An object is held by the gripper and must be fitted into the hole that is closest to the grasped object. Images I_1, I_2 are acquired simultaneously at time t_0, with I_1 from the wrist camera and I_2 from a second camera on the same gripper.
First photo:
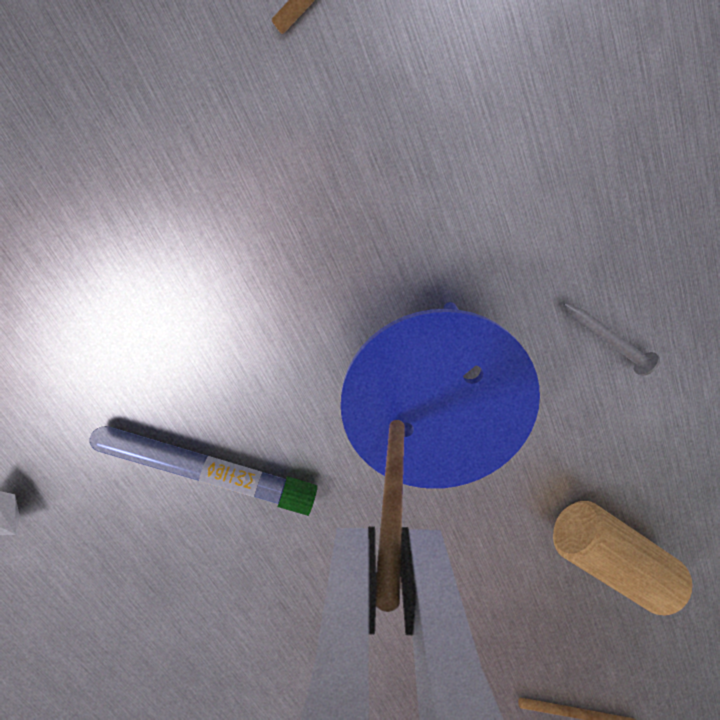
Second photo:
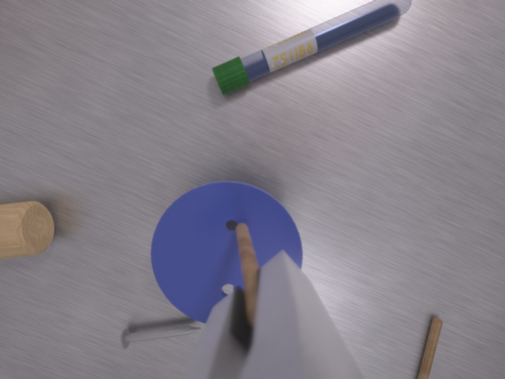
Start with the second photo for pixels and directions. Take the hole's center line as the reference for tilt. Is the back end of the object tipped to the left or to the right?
right
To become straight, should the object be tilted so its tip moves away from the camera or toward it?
It should be tilted so its tip moves toward the camera.
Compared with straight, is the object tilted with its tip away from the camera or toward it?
It's tilted with its tip away from the camera.
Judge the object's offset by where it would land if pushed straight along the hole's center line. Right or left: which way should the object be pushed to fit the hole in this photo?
It should be pushed to the left.
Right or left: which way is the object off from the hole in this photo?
It's off to the right.
